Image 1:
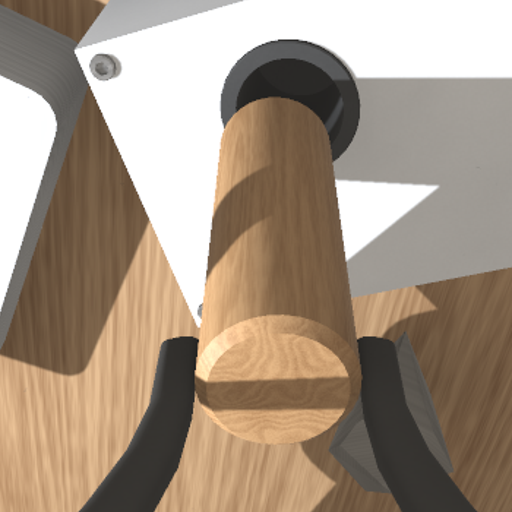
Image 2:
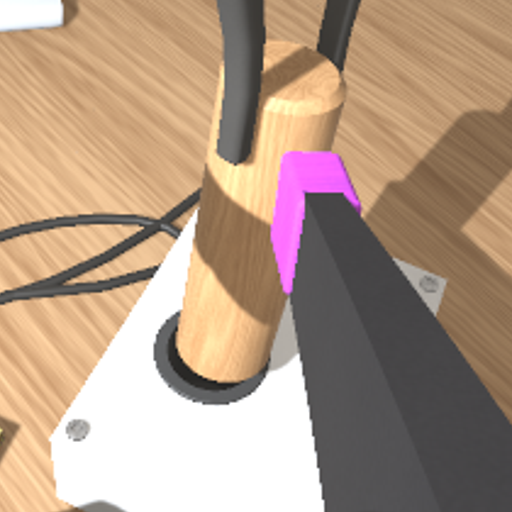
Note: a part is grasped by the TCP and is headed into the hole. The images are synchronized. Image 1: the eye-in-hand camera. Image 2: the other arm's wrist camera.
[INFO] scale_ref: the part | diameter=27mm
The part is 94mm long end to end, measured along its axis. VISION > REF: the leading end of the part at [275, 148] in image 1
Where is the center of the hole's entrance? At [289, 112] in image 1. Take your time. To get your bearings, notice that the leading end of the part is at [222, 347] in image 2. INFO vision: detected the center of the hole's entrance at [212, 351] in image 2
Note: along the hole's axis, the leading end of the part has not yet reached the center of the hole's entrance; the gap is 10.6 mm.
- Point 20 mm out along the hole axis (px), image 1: [283, 148]
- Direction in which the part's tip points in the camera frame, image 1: [-0.01, -0.63, 0.78]
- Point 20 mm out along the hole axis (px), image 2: [220, 313]
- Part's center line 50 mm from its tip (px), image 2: [252, 221]
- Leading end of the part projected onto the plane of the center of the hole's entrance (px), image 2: [218, 366]
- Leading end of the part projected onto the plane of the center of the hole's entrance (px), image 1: [278, 129]
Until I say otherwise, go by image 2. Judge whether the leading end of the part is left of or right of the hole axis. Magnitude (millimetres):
Right, 3 mm
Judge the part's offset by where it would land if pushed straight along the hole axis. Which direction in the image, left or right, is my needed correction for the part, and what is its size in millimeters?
Left, 3 mm
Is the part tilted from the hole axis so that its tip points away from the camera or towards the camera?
Towards
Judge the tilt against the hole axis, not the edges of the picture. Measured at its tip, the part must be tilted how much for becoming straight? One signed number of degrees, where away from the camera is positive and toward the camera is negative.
+5.9°
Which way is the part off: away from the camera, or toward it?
toward
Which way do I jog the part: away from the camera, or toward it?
away
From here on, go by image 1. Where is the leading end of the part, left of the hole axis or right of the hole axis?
Left
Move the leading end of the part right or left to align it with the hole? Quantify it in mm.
Right, 2 mm
